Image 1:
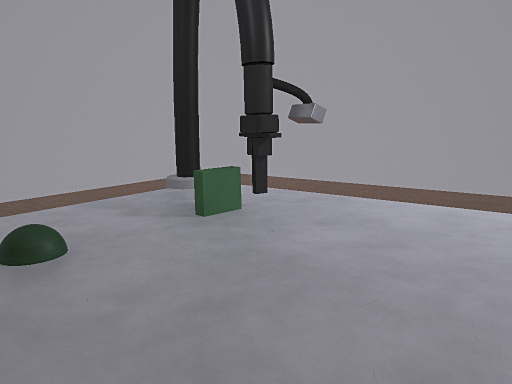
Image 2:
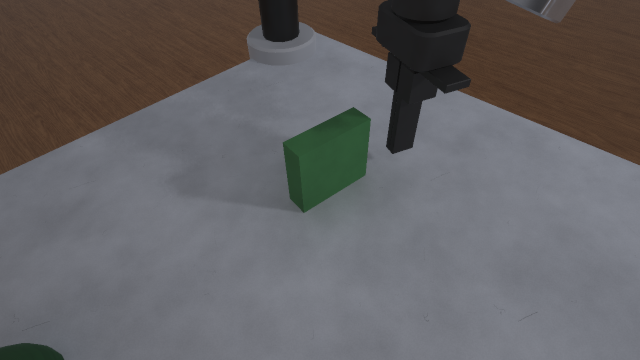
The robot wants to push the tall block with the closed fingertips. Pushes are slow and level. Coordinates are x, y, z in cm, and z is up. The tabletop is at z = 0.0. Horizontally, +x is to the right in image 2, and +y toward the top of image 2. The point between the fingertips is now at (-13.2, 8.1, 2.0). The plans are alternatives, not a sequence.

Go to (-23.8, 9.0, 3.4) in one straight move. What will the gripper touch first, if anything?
The tall block

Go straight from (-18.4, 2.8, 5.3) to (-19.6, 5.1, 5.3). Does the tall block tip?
Yes.

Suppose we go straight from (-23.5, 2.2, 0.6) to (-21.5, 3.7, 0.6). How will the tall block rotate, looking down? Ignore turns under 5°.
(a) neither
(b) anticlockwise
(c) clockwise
a

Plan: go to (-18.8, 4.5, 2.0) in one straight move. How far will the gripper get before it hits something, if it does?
About 2.2 cm

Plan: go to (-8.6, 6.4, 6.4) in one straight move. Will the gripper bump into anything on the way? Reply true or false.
false

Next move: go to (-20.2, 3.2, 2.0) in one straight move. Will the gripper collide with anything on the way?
Yes.

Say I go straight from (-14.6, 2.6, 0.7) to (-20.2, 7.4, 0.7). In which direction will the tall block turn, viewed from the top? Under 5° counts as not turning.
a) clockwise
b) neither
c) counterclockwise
c

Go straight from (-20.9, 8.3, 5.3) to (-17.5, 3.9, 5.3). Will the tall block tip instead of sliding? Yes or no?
Yes
